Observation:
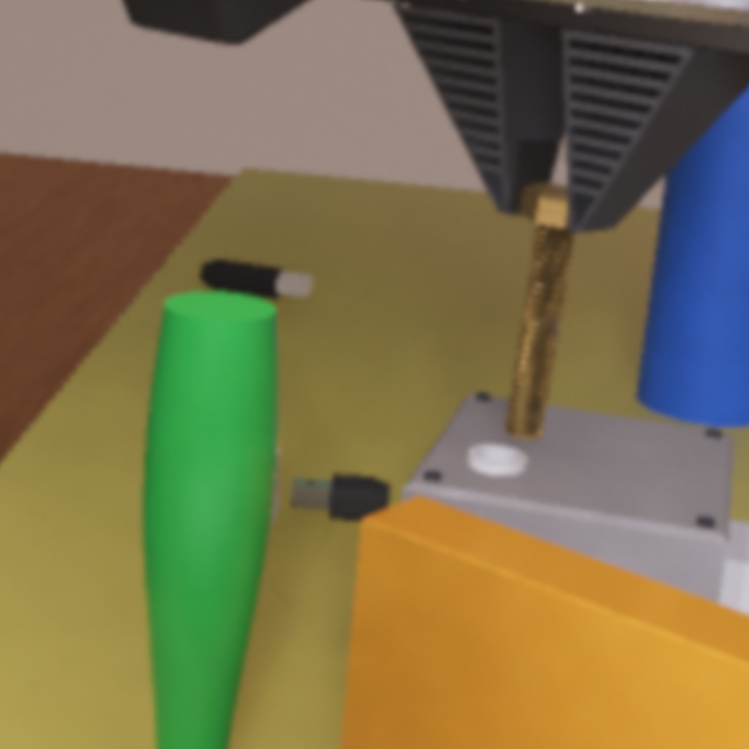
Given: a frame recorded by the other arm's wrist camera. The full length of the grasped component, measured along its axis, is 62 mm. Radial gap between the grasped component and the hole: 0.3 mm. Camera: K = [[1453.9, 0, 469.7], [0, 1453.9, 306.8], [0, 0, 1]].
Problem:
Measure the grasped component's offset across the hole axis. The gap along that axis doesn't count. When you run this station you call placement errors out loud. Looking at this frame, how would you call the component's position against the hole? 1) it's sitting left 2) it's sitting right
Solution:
2
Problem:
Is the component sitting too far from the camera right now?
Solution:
Yes
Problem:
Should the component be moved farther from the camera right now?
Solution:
No
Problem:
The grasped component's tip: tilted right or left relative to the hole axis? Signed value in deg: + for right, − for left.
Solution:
-2
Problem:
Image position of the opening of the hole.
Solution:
[497, 455]
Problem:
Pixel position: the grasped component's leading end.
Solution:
[523, 432]
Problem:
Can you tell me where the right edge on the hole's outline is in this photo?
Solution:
[519, 457]
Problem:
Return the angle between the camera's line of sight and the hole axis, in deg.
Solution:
70°
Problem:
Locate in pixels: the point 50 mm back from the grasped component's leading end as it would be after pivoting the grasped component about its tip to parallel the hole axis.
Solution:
[546, 236]
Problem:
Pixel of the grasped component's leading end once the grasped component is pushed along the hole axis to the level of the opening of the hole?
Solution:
[522, 438]
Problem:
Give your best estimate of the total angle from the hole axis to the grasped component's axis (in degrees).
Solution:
3°
